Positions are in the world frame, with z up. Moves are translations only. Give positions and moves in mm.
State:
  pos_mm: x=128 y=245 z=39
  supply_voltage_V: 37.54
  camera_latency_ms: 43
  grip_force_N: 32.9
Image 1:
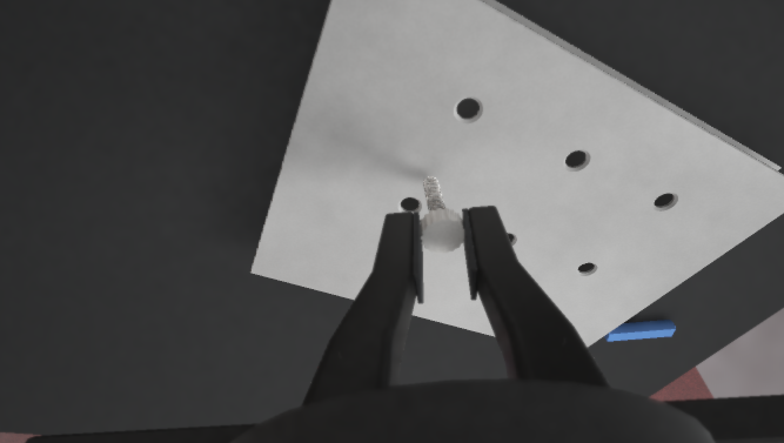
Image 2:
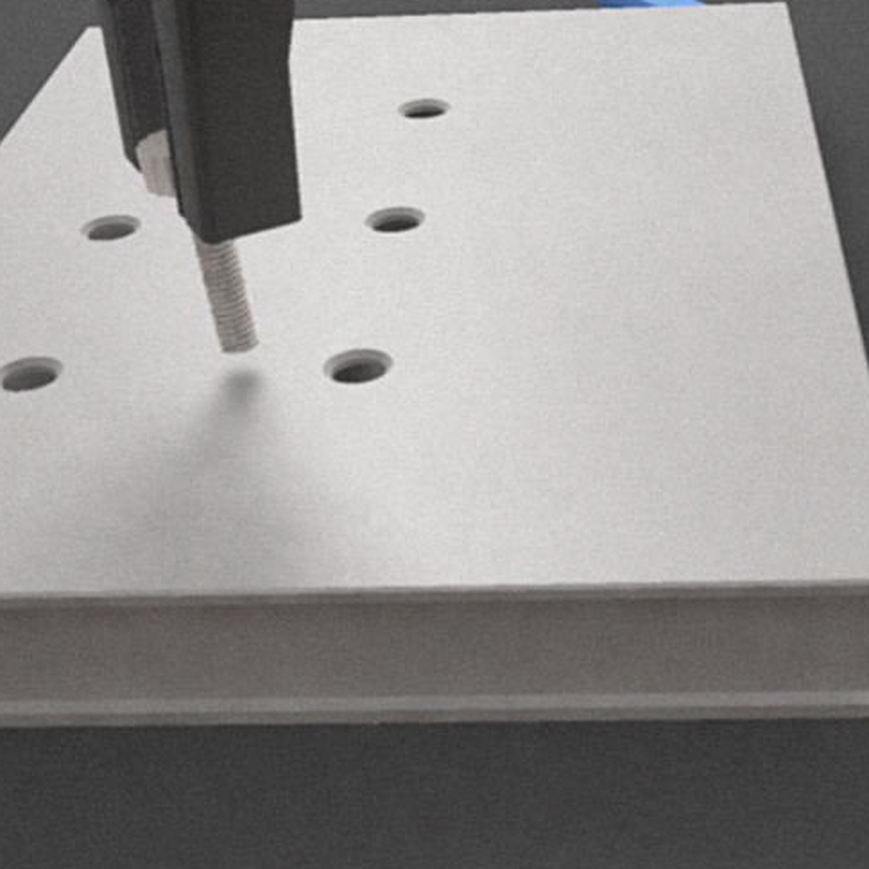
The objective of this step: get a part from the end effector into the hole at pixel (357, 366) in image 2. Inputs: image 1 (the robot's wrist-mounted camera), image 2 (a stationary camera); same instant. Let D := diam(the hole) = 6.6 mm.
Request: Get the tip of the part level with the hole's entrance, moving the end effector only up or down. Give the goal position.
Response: x=128 y=245 z=36

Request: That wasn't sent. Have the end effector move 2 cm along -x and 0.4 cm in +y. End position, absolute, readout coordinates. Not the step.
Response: x=108 y=249 z=39
